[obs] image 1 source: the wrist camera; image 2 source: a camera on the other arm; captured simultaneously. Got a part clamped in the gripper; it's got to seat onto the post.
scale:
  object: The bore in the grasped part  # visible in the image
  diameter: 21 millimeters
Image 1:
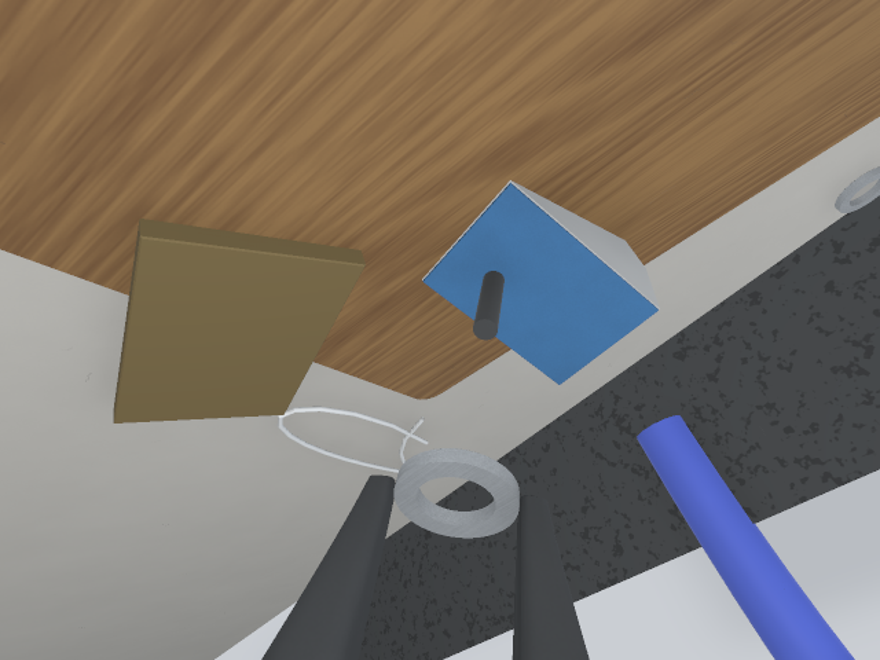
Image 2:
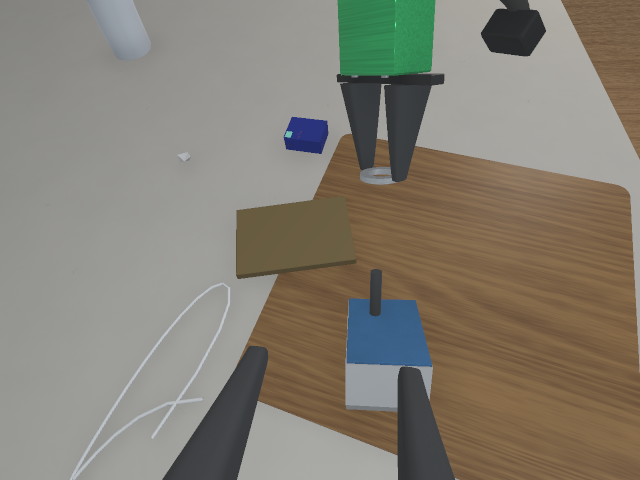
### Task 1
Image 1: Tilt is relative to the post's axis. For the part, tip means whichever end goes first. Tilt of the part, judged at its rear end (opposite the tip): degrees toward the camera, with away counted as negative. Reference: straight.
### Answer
-3.1°
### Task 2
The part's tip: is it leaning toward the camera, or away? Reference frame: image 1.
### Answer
toward
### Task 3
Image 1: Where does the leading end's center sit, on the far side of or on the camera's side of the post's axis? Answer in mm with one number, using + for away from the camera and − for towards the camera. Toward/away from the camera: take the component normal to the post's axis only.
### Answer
-2.3
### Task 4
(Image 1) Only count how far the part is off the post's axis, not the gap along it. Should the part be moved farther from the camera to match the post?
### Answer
Yes
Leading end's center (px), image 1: x=457, y=488
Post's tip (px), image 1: x=485, y=329
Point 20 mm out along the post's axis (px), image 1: x=480, y=360
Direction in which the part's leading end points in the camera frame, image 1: [0.14, -0.60, 0.79]
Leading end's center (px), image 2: x=381, y=178
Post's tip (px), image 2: x=376, y=271
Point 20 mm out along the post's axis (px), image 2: x=376, y=250
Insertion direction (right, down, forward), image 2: [0.03, 0.92, 0.38]
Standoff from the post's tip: 80.1 mm
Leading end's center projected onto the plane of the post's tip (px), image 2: x=378, y=270
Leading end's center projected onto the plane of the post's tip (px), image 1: x=485, y=325
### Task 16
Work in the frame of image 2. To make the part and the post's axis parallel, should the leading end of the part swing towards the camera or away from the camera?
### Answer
Towards
